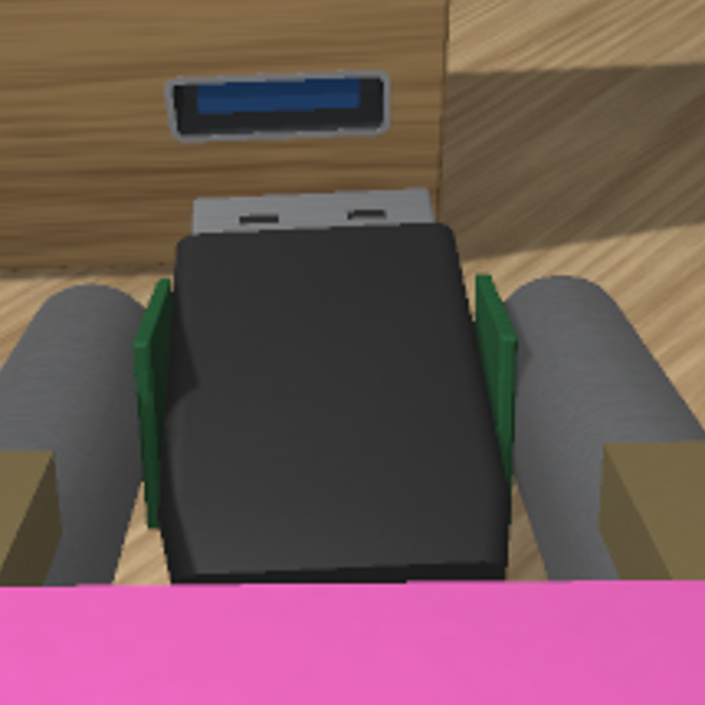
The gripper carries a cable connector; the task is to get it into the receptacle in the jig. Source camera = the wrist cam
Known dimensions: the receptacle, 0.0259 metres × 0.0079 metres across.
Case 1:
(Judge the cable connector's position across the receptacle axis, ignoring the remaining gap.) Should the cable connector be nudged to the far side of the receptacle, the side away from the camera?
Yes
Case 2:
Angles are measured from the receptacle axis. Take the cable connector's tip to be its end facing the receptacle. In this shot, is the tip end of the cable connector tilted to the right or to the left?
It's tilted to the left.
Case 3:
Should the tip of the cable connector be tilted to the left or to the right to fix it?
The tip should be tilted to the right.
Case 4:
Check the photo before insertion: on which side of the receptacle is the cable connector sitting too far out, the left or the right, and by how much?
The right, 4.0 mm
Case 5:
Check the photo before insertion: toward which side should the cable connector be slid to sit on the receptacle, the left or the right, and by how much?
The left, 4.0 mm
